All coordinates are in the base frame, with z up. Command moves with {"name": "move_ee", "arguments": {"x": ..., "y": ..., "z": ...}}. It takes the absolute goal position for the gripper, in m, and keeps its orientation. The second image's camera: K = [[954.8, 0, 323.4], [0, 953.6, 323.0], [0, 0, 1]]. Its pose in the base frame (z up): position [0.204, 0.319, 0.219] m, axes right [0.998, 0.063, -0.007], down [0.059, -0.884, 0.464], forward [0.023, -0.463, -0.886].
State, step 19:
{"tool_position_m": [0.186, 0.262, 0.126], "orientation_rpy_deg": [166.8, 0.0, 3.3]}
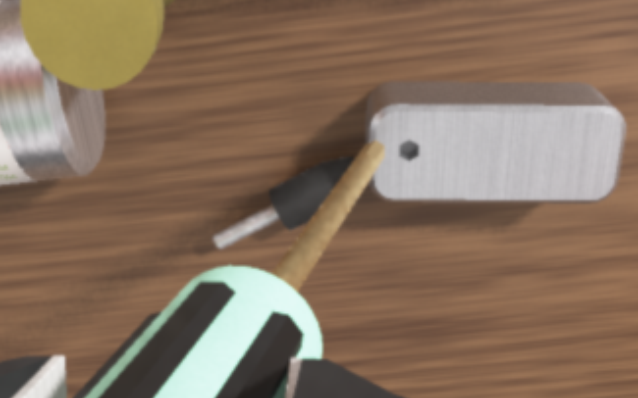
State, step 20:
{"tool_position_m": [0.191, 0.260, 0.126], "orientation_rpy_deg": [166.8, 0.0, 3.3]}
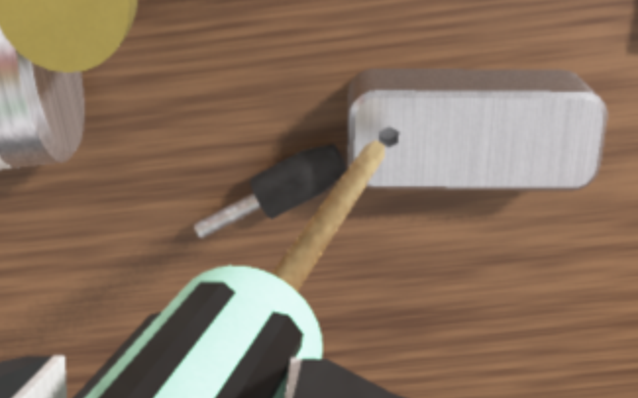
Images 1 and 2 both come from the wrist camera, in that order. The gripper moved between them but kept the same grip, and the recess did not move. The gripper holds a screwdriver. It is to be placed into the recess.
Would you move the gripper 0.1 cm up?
{"name": "move_ee", "arguments": {"x": 0.191, "y": 0.260, "z": 0.127}}

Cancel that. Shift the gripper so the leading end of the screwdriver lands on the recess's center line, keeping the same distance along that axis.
{"name": "move_ee", "arguments": {"x": 0.194, "y": 0.260, "z": 0.126}}
